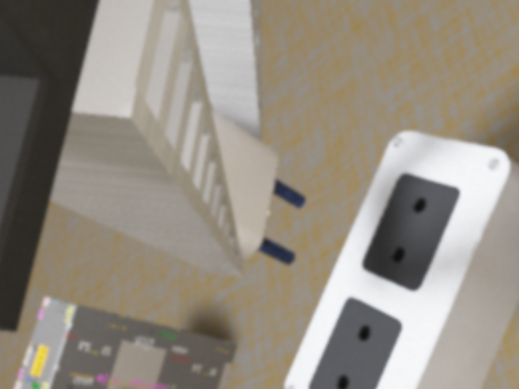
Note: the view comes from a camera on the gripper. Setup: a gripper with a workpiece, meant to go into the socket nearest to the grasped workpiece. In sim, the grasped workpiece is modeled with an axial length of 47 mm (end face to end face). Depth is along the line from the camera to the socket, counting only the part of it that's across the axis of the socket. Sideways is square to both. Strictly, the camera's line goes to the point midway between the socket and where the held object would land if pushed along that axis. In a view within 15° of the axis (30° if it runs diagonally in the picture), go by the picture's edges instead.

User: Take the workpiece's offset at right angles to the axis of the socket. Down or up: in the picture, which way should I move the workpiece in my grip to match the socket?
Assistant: up

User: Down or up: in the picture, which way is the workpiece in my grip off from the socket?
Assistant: down

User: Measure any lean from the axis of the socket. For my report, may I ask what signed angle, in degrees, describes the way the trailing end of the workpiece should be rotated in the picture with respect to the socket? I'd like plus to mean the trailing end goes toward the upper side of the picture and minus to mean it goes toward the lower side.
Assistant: -4°

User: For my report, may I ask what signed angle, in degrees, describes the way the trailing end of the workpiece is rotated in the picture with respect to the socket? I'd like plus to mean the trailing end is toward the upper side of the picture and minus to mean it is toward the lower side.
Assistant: +4°

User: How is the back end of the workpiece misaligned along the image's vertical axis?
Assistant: Tilted up

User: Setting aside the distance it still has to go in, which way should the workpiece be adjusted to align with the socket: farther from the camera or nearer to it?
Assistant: Nearer

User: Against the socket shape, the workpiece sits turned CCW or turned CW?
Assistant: CCW

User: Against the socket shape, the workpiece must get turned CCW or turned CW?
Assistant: CW

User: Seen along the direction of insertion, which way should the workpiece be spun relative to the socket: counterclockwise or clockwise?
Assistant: It should be spun clockwise.
